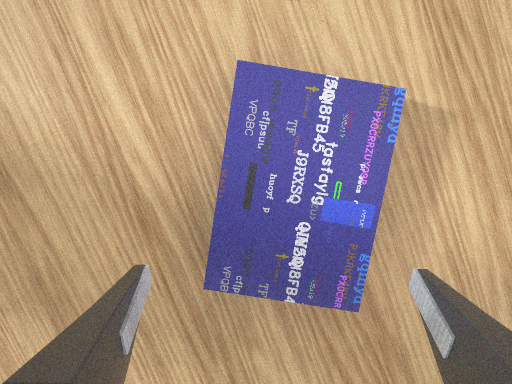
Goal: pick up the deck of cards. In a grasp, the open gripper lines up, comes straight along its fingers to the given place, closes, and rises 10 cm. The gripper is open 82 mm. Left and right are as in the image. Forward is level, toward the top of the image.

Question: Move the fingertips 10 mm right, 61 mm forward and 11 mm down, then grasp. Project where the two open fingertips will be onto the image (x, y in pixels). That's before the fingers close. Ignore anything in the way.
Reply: (181, 78) and (437, 84)

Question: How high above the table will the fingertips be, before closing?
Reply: 23 mm

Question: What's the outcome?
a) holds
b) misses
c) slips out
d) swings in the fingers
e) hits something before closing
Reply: b

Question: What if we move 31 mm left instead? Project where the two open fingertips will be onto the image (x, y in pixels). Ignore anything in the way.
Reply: (52, 274) and (313, 278)

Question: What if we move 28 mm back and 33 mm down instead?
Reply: (174, 310) and (374, 313)

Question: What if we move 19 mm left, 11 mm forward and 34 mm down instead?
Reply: (124, 218) and (331, 221)
